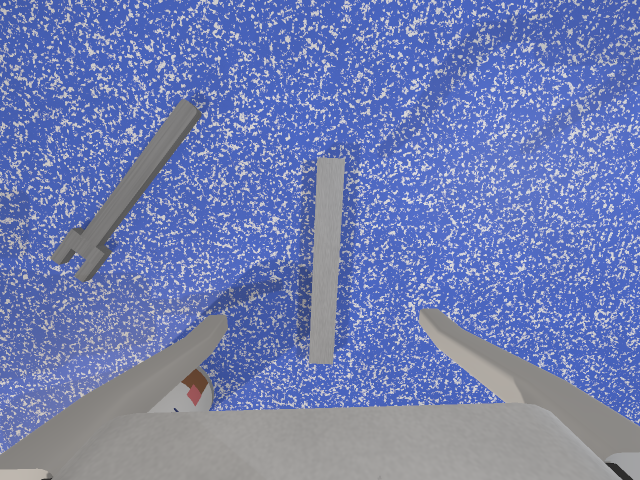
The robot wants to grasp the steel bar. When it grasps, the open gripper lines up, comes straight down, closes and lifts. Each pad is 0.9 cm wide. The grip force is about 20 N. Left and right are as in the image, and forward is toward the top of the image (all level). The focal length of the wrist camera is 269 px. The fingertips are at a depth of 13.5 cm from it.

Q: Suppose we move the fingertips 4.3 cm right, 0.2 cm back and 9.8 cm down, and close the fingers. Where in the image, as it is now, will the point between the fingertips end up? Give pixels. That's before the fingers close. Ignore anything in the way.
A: (371, 268)

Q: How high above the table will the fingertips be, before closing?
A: 0.5 cm

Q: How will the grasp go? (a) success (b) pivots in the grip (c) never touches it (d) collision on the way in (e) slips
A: d

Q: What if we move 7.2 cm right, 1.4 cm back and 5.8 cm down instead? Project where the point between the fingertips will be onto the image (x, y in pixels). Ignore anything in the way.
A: (421, 299)

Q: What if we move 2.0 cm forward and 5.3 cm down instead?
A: (322, 255)
